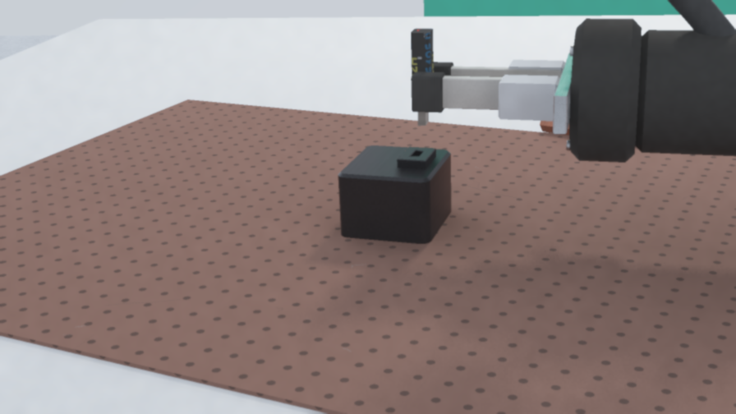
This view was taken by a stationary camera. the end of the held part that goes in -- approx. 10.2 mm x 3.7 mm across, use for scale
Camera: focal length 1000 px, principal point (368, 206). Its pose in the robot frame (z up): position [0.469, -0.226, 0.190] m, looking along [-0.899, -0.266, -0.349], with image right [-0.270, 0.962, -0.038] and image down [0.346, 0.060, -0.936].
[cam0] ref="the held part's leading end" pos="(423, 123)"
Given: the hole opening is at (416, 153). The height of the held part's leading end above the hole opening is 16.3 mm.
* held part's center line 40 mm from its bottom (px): (422, 43)
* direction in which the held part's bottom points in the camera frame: [0.04, 0.94, 0.35]
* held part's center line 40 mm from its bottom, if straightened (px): (422, 43)
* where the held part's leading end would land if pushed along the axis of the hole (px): (424, 154)
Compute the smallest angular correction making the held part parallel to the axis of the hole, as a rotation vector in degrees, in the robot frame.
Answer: [0, 0, 0]
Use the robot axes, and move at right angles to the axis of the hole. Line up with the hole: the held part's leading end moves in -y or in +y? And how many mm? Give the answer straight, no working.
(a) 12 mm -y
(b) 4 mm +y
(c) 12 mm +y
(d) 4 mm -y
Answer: d
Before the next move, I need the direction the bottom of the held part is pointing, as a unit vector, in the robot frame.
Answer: [0.00, 0.00, -1.00]
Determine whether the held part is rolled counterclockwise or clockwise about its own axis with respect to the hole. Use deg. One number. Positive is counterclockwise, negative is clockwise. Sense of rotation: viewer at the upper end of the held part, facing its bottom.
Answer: 3
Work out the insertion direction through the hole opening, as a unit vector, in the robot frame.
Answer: [0.00, 0.00, -1.00]
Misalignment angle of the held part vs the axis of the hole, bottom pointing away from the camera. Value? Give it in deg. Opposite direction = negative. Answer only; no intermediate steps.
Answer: 0
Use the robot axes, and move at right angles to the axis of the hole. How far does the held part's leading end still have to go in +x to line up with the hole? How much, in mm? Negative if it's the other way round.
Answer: -1
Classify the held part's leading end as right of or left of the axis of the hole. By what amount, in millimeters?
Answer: right, 4 mm
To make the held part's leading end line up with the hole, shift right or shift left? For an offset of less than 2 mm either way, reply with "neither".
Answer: left
